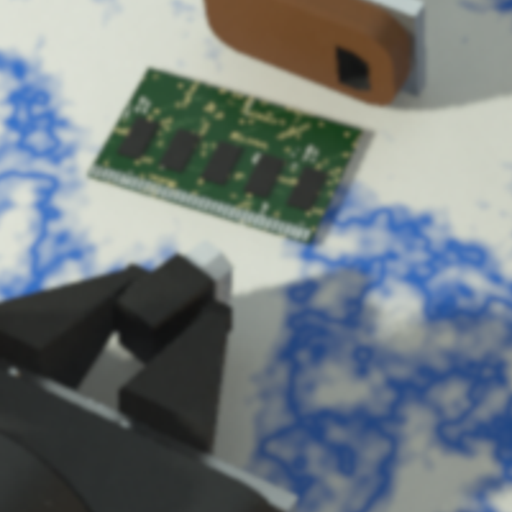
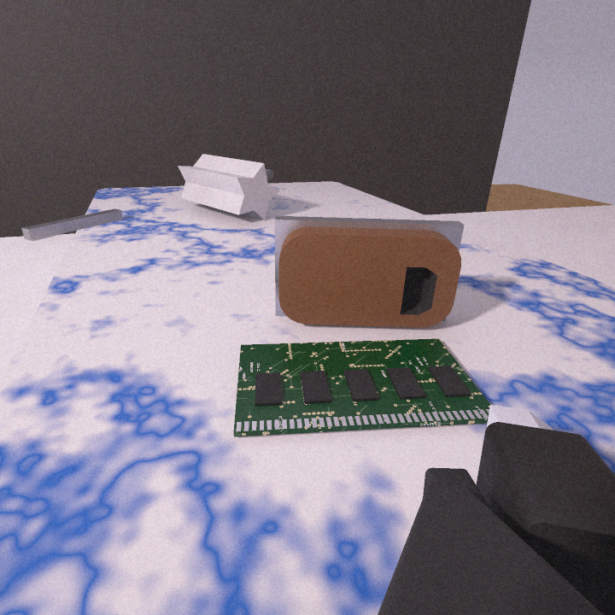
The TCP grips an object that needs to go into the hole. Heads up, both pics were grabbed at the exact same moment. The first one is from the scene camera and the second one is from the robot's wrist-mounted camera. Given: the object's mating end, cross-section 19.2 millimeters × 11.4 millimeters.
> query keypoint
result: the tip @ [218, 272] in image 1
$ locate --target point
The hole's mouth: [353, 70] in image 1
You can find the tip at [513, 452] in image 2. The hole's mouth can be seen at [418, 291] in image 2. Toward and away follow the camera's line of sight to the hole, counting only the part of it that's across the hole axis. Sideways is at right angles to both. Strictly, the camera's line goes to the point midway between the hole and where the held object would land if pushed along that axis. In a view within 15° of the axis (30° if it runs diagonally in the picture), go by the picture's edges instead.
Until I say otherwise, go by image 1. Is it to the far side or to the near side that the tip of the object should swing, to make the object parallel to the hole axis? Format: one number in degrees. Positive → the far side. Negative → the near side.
-7
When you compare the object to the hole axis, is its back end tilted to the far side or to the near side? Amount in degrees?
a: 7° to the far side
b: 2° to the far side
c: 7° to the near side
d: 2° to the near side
c
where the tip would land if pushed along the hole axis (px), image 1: [352, 70]
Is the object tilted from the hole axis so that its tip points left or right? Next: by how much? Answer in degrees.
17° right
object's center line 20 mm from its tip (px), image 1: [167, 310]
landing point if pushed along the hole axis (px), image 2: [418, 292]
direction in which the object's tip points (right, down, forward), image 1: [0.62, -0.46, 0.64]
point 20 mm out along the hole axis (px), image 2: [433, 315]
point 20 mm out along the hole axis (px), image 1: [321, 118]
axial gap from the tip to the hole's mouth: 80.1 mm
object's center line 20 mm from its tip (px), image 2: [546, 524]
